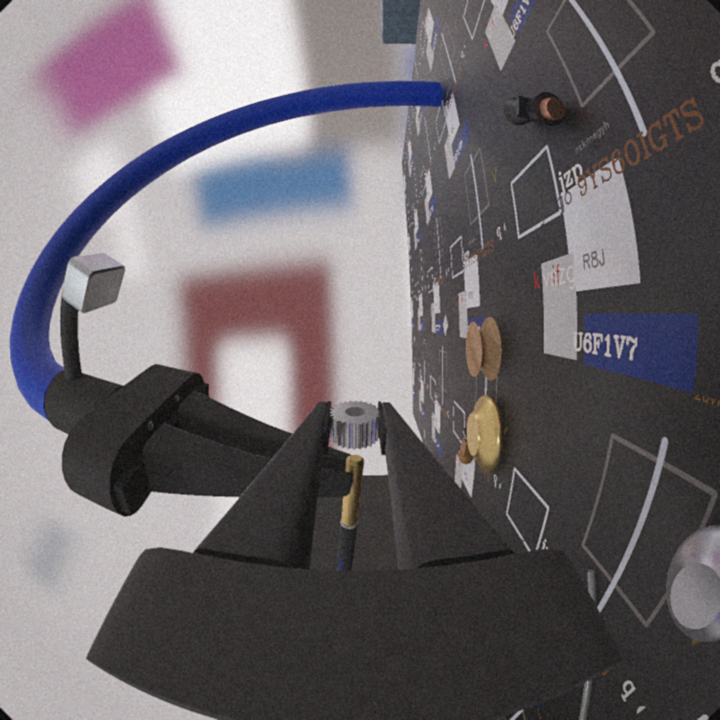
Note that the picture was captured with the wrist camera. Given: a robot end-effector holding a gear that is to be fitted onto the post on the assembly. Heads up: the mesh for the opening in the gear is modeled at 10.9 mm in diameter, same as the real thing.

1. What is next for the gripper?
Tilt the gear's tail end 4° to the right, pivoting on its leading end. Move the gear 1.7 mm to the right and 3.5 mm nearer to the camera. Then guide it straight on.
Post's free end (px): [355, 457]
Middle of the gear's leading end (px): [354, 435]
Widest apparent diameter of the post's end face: 12 px
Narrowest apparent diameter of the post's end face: 7 px
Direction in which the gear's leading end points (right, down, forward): [-0.01, 0.94, 0.33]
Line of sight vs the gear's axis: 57°
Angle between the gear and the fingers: 90°
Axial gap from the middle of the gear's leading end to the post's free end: 13.0 mm
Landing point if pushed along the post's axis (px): [353, 453]
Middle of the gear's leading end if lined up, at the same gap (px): [357, 439]
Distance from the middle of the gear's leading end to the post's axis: 3.9 mm
